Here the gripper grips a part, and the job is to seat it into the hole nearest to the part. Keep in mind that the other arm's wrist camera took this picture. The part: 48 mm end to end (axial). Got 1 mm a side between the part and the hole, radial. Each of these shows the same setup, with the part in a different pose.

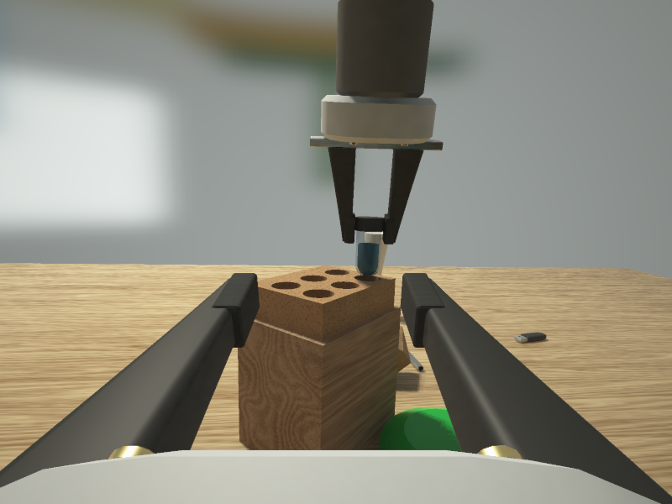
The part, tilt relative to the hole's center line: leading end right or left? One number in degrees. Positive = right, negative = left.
0
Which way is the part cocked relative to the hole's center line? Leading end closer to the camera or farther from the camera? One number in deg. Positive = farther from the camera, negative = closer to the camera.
0
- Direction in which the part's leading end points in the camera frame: [-0.03, 0.99, 0.16]

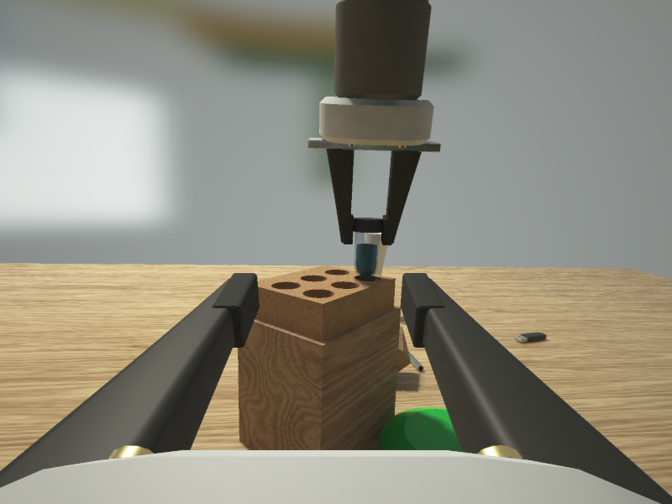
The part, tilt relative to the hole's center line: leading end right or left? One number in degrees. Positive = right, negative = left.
0
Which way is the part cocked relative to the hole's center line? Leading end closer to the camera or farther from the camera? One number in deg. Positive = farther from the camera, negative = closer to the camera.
0
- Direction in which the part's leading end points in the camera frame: [-0.03, 0.99, 0.16]

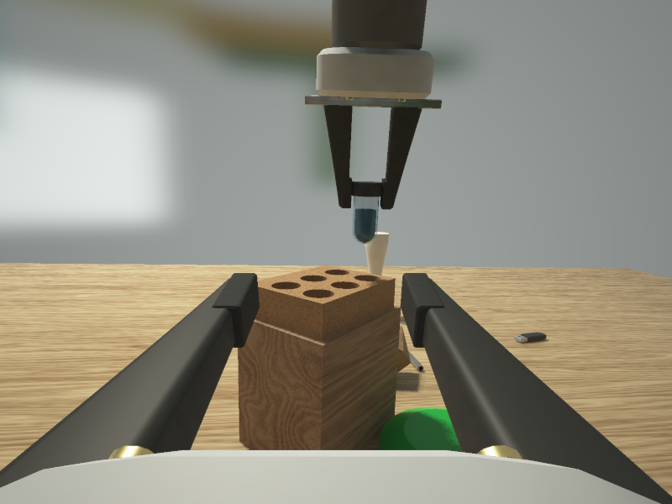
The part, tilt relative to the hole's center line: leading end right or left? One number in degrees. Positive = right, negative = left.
0
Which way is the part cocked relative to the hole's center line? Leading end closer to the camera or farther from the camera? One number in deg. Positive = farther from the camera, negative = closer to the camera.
4
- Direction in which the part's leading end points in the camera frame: [-0.03, 0.97, 0.24]

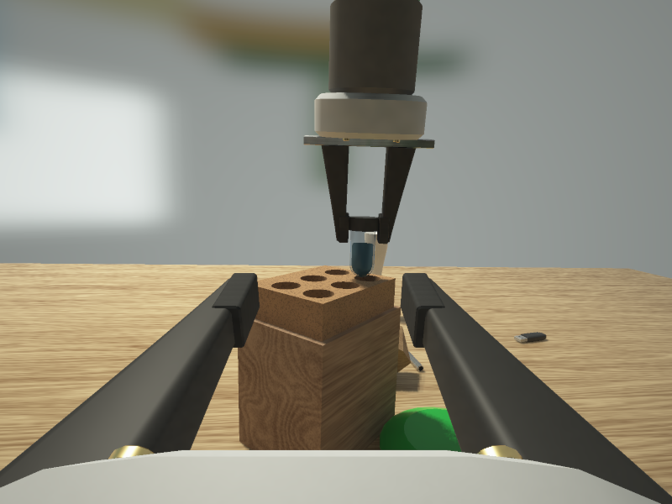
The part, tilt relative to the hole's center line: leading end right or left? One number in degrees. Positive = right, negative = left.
0
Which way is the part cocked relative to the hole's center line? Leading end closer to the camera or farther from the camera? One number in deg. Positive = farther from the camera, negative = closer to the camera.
0
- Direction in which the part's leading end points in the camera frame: [-0.03, 0.99, 0.16]

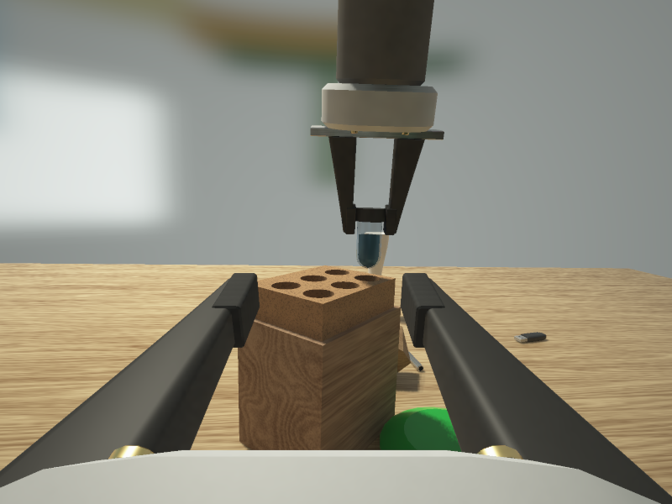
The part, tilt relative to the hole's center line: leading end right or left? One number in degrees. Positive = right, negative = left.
0
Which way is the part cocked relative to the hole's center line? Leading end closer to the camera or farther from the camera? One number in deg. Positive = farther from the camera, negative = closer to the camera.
0
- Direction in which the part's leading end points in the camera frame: [-0.03, 0.99, 0.16]

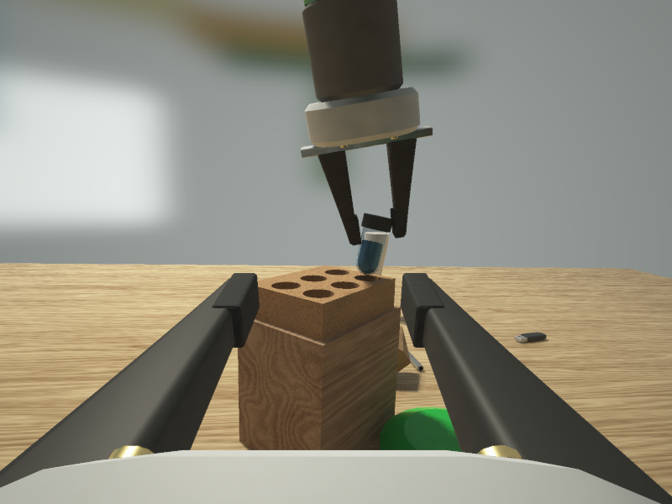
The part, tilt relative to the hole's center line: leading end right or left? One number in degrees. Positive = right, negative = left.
-10
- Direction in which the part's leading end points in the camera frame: [-0.21, 0.97, 0.16]

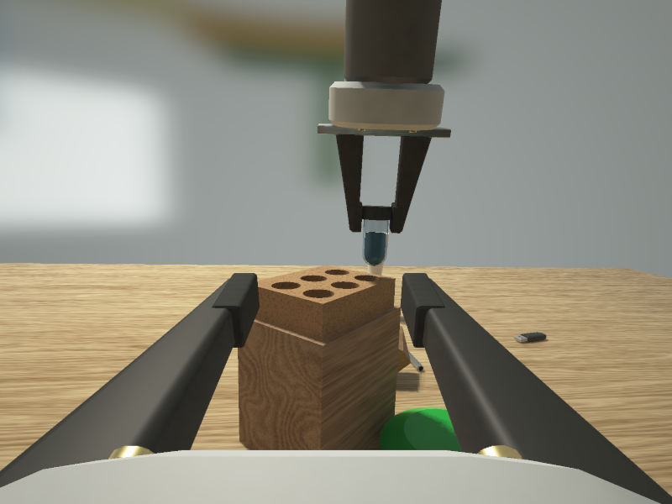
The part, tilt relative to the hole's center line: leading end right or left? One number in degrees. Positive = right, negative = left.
0
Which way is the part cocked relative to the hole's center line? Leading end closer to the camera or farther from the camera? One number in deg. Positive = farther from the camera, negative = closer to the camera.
0
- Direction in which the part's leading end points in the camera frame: [-0.03, 0.99, 0.16]
